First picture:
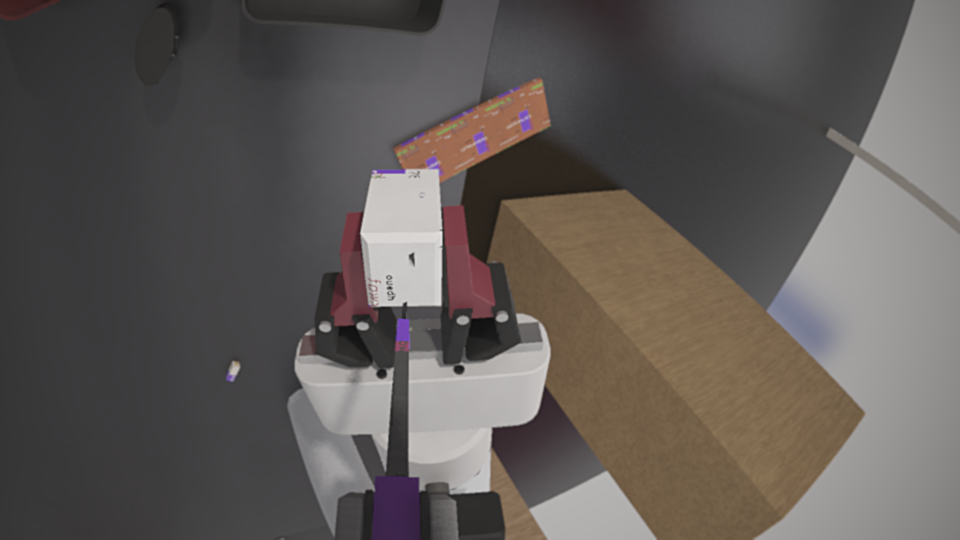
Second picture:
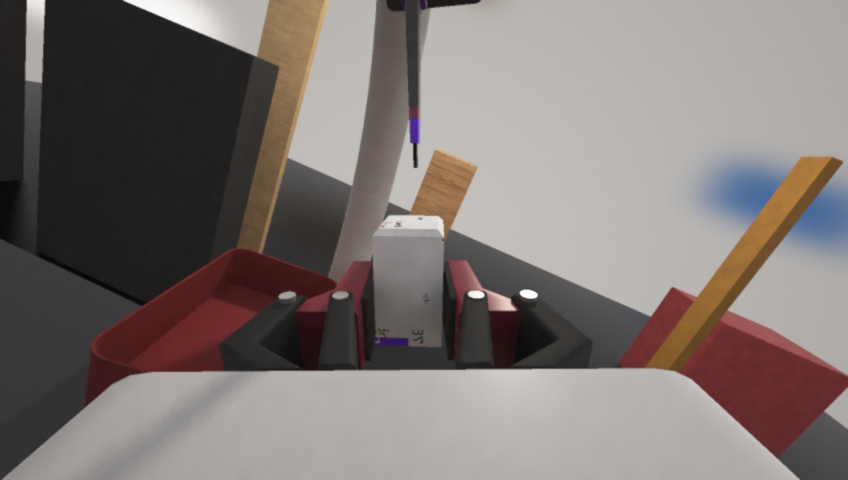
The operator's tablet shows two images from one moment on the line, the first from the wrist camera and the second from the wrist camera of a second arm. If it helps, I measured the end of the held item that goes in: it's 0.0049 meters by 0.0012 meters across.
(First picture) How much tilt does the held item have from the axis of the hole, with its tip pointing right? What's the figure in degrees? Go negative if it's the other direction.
1
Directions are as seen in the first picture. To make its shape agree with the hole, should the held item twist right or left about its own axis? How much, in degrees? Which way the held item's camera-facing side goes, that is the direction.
2 degrees left
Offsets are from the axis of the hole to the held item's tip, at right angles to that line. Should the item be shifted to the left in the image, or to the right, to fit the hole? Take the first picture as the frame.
It should be shifted to the right.
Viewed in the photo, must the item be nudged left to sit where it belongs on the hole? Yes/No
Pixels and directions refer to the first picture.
No
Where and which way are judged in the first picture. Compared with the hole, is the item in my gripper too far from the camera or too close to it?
It's too far from the camera.
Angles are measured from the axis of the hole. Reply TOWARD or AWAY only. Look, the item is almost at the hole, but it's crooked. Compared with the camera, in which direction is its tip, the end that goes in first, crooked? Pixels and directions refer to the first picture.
AWAY
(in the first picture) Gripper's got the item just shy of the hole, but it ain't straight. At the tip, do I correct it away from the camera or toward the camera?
Toward
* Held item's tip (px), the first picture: (404, 307)
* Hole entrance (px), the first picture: (411, 259)
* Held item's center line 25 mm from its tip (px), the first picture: (401, 379)
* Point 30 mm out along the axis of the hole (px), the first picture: (410, 332)
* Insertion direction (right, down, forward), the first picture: [-0.09, -0.63, 0.77]
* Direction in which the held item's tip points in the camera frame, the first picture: [-0.08, -0.60, 0.80]
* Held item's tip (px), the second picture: (415, 167)
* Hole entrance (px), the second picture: (419, 218)
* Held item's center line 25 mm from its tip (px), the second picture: (414, 94)
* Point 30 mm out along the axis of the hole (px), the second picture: (420, 137)
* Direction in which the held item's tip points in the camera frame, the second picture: [0.01, 0.97, 0.23]
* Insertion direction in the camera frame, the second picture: [0.00, 0.96, 0.27]
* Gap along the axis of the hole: 19.2 mm
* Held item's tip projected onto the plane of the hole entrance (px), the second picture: (415, 219)
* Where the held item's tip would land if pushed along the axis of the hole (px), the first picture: (406, 263)
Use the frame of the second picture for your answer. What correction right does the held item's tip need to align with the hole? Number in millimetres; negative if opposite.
1.7
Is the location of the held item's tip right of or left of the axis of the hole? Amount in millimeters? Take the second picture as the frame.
1.7 mm left
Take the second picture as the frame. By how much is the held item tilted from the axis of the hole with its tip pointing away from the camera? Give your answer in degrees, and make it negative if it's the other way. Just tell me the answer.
-2
